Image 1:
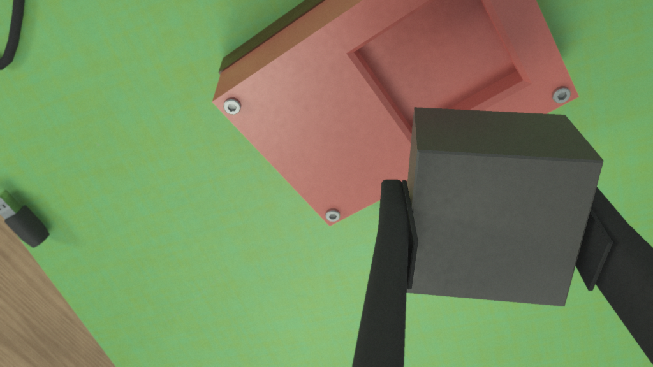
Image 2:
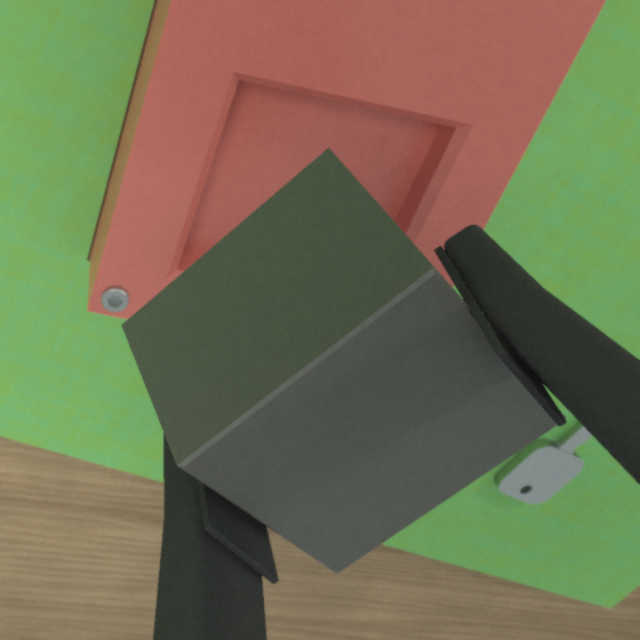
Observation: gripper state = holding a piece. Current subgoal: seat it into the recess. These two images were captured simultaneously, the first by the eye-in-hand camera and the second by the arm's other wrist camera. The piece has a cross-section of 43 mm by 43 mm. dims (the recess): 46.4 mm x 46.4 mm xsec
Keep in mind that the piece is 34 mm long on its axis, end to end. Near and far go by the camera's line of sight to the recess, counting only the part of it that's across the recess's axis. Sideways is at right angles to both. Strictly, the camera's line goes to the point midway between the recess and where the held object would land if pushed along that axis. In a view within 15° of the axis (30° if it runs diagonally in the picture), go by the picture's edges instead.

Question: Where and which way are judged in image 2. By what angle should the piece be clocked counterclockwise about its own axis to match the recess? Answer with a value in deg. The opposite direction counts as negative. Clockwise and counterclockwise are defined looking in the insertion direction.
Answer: +35
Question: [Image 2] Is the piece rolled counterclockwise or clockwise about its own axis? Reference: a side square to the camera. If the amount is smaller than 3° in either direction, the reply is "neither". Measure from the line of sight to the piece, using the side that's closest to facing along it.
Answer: Counterclockwise
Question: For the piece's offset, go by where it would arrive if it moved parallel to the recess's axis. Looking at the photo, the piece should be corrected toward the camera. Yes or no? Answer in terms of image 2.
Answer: No
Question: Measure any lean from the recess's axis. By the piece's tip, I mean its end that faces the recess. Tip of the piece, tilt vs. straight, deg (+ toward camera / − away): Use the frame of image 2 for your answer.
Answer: 8°
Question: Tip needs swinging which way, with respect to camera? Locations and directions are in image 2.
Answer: Away from the camera.
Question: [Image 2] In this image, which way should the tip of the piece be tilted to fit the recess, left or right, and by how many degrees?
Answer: Right, 12 degrees
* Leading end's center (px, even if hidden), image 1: [478, 176]
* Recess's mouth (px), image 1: [441, 68]
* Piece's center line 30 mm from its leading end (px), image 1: [493, 226]
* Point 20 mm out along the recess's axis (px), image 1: [452, 95]
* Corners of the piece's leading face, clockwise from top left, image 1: [415, 108], [562, 115], [535, 238], [404, 229]
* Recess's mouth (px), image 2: [310, 207]
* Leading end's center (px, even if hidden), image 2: [292, 306]
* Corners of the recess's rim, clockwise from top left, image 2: [239, 83], [459, 131], [370, 314], [177, 274]
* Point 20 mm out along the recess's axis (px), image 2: [326, 254]
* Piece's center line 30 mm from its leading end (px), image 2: [369, 425]
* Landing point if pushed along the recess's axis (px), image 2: [259, 179]
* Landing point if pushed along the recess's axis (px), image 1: [447, 99]
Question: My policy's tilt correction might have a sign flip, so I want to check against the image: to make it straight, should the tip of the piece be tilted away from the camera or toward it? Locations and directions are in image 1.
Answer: The tip should be tilted toward the camera.
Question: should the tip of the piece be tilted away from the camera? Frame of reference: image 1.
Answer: no
